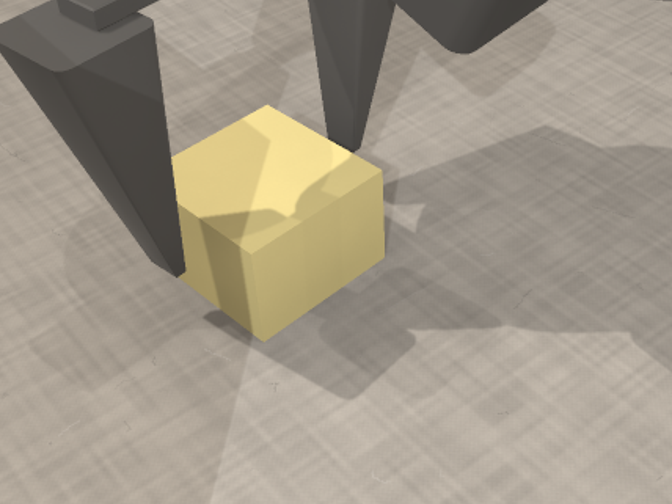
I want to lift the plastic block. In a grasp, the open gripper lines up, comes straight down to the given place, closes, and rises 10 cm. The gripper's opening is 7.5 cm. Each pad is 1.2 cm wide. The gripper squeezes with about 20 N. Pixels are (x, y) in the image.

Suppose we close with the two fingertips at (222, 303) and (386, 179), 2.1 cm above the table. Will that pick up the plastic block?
Yes.
